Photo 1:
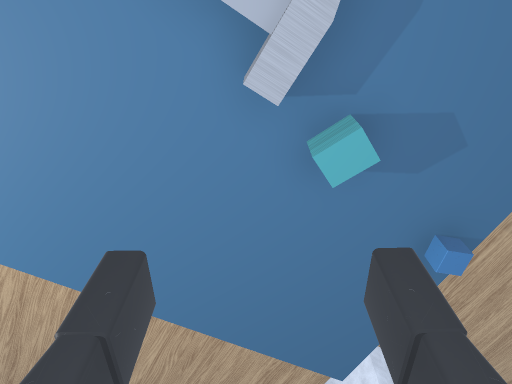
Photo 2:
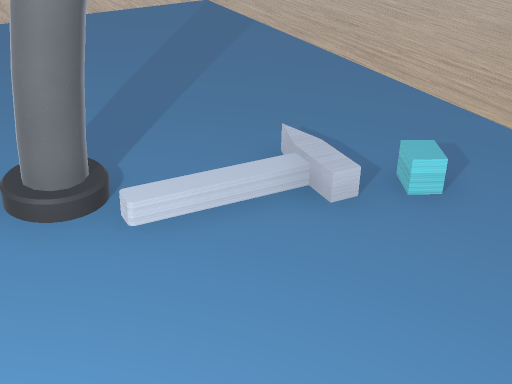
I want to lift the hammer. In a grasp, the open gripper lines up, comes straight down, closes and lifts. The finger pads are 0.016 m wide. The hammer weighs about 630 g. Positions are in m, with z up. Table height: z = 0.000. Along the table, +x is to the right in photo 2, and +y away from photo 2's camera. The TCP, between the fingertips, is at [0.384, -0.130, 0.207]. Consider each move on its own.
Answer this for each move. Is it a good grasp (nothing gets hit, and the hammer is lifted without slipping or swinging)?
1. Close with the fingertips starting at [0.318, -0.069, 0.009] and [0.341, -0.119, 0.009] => Yes.
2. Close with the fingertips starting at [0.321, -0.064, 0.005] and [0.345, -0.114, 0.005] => Yes.
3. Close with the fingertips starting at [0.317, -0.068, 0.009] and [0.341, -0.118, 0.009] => Yes.
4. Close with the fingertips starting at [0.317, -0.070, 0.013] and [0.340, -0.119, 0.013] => Yes.
